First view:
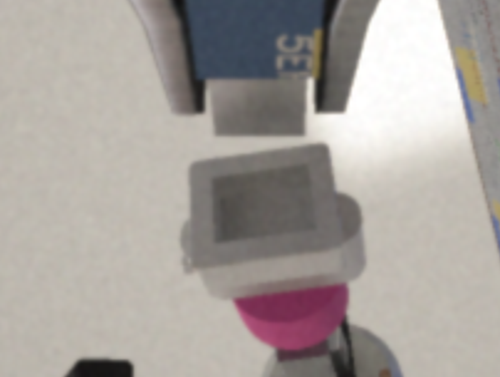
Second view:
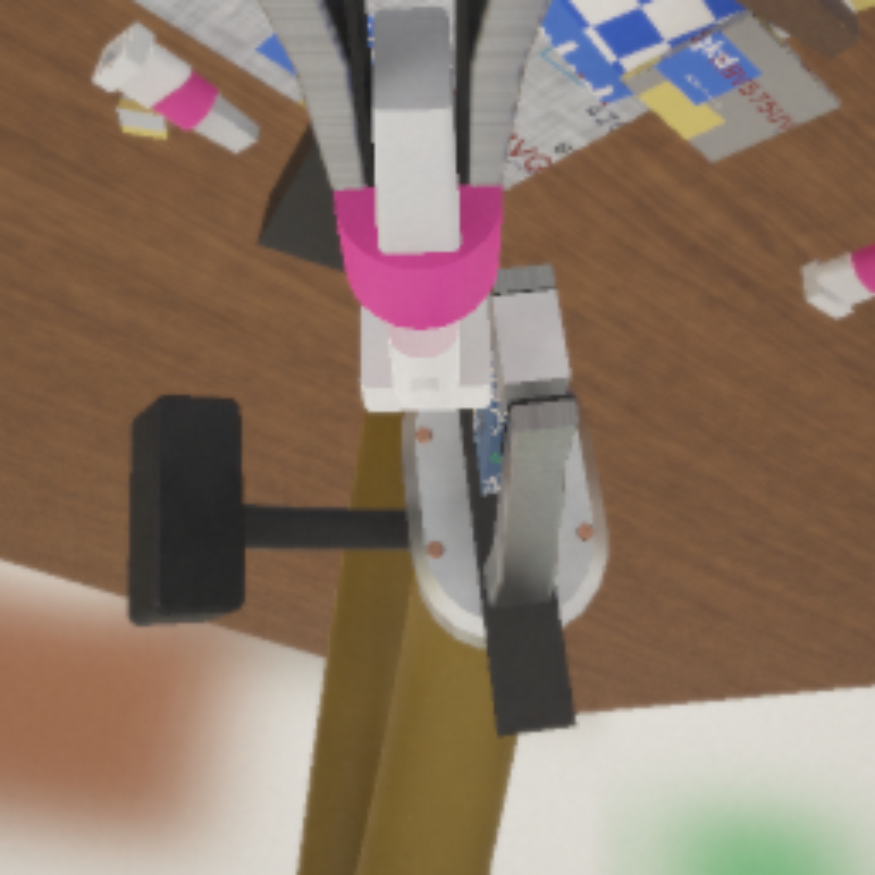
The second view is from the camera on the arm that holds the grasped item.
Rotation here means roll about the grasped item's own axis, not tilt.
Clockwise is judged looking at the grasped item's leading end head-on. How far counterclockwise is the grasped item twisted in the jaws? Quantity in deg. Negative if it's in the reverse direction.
0
